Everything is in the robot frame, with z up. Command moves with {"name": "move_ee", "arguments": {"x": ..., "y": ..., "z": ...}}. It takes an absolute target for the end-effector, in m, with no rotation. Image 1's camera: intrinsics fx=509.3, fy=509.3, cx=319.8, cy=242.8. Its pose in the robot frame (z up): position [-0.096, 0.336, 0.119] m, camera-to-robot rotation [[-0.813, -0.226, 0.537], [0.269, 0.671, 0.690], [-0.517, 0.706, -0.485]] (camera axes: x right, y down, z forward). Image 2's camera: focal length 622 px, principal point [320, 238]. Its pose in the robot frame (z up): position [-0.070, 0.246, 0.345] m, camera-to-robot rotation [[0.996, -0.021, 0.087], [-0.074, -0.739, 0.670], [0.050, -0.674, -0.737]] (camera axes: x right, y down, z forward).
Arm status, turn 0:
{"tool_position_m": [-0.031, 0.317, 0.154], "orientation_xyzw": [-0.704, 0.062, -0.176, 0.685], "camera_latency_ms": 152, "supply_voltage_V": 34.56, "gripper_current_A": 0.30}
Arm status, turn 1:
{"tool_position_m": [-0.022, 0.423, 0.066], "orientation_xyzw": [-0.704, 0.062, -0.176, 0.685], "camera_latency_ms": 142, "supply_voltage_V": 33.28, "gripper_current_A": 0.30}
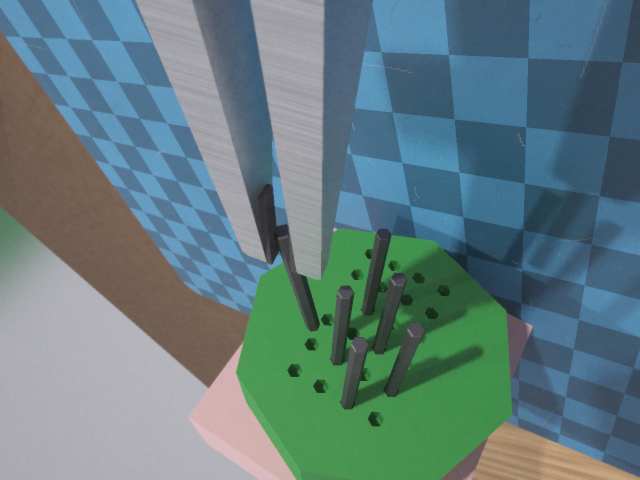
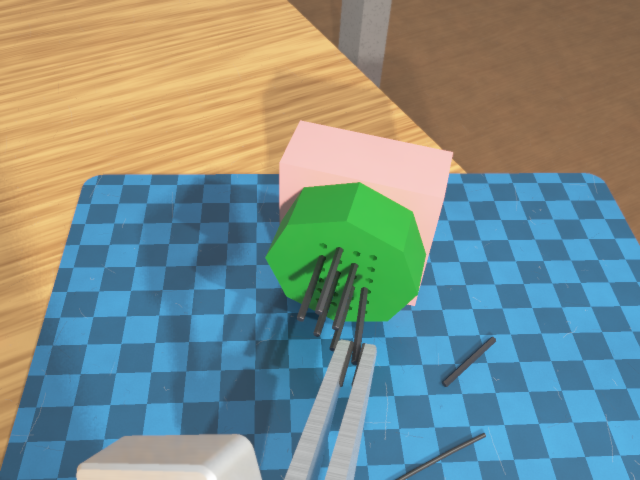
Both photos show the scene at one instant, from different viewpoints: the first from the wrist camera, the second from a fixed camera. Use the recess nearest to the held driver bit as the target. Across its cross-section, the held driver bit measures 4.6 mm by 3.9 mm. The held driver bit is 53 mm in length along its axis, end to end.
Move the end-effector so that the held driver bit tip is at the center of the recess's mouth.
{"name": "move_ee", "arguments": {"x": -0.016, "y": 0.438, "z": 0.066}}

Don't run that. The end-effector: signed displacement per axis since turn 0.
[0.009, 0.106, -0.088]

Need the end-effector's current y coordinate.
0.423
